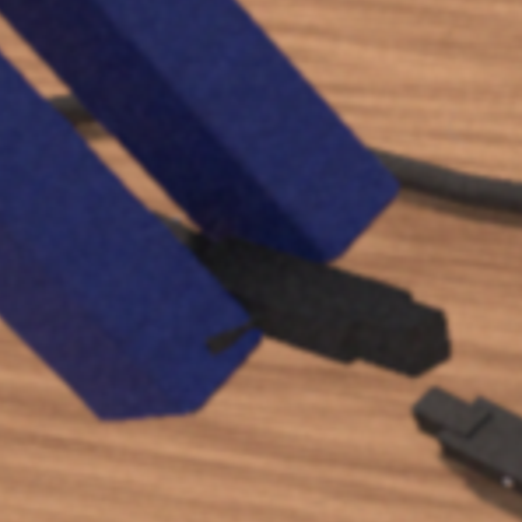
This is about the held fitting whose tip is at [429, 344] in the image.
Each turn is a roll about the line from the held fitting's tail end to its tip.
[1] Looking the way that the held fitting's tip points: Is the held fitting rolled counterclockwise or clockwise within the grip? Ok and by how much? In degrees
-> counterclockwise, 20.9°

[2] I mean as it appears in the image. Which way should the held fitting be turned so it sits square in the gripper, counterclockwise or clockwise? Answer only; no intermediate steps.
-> counterclockwise

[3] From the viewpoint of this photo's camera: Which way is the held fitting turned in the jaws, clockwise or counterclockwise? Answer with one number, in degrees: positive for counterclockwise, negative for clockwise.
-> -20.9

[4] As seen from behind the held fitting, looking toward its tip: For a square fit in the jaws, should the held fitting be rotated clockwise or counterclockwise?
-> clockwise
